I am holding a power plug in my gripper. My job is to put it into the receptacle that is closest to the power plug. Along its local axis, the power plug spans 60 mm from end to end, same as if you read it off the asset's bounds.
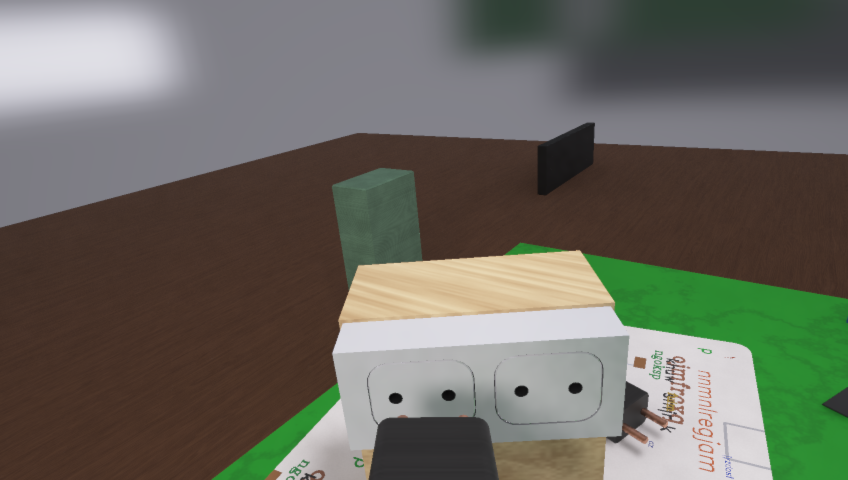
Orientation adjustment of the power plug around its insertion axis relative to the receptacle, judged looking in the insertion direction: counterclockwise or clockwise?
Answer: counterclockwise

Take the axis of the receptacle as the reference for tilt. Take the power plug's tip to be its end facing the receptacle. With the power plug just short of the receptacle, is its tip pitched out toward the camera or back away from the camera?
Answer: Back away from the camera

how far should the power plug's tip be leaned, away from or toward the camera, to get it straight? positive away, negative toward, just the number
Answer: -8.0°

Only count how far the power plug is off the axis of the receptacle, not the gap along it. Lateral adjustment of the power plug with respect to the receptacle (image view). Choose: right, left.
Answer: Left

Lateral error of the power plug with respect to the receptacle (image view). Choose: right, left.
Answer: Right

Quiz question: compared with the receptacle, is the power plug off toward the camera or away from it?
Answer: Toward it

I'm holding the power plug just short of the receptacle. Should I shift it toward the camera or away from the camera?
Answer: I should shift it away from the camera.
